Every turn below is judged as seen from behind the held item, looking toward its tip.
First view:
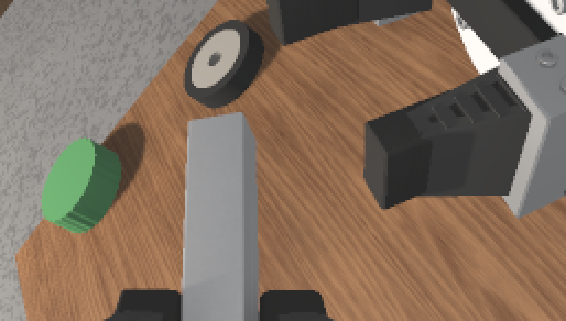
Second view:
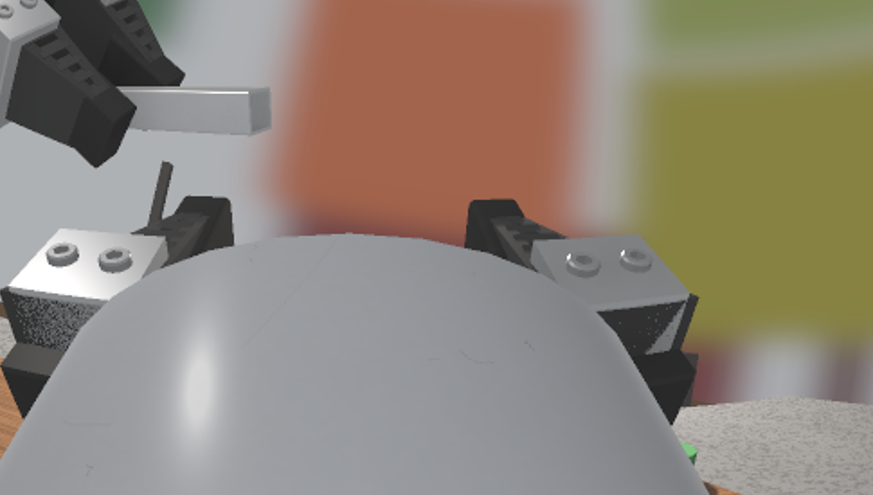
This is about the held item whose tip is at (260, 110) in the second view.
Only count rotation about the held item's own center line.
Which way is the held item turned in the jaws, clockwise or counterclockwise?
counterclockwise
